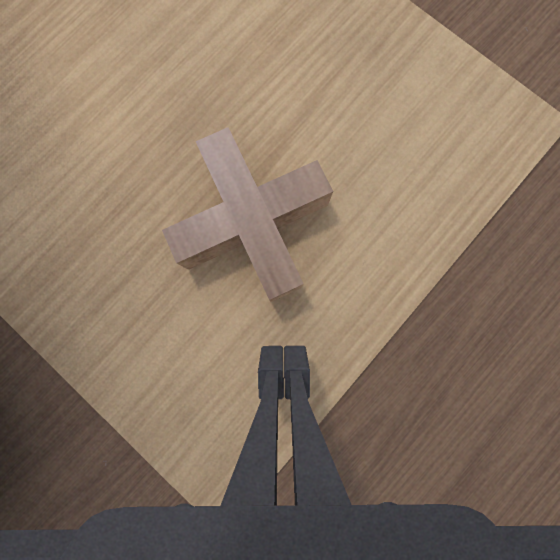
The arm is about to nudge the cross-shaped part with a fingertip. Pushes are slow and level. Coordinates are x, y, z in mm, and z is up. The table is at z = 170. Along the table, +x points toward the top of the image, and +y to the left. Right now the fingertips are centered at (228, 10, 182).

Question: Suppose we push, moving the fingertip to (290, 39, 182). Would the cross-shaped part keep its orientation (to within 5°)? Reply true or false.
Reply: false

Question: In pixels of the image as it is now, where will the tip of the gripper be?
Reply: (219, 221)

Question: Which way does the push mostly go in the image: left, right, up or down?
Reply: up
